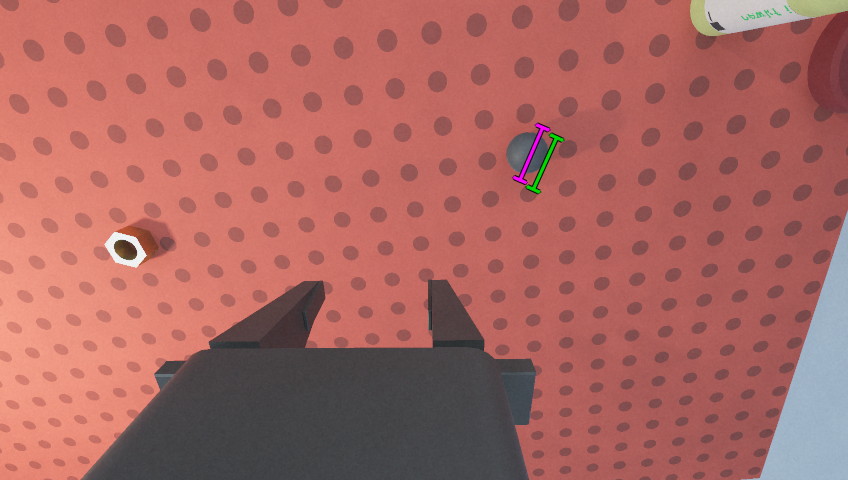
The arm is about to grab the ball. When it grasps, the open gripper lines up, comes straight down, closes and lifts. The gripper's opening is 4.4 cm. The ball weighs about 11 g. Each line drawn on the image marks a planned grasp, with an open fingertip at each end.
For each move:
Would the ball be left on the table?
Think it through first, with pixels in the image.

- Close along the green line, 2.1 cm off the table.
Open fingertips: (533, 189) and (556, 137)
Way in: clear.
The fingers overlap it by 0.7 cm from their tips.
They only catch its edge, so the first finger pushes it aside.
Answer: Yes.
